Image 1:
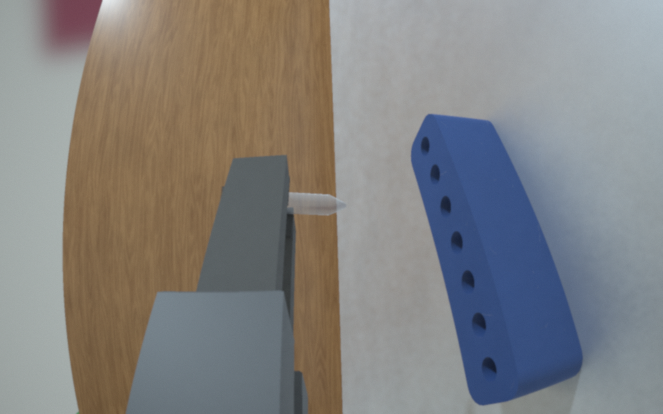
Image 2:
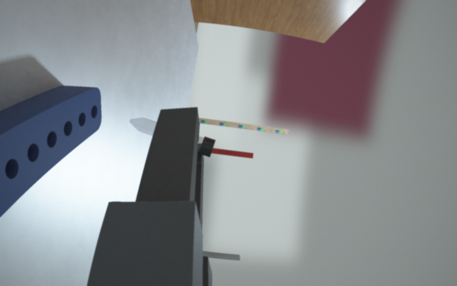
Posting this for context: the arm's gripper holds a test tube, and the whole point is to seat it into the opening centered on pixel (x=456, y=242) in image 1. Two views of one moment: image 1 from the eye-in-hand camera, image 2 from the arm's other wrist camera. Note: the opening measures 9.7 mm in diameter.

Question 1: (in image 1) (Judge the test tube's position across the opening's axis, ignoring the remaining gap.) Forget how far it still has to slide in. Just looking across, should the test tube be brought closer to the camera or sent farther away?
closer

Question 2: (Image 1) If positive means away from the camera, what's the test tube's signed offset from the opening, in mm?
+18.3 mm

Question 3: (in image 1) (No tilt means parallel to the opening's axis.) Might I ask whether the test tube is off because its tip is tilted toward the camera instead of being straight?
No

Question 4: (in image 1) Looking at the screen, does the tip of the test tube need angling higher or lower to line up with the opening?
Higher

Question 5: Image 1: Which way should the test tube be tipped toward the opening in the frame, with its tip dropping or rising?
rising

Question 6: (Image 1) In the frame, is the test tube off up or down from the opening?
up

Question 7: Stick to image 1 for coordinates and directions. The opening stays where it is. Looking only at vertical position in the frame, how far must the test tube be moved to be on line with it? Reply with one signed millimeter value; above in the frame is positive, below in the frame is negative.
-16.4 mm

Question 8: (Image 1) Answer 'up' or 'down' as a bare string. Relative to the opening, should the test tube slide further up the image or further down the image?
down
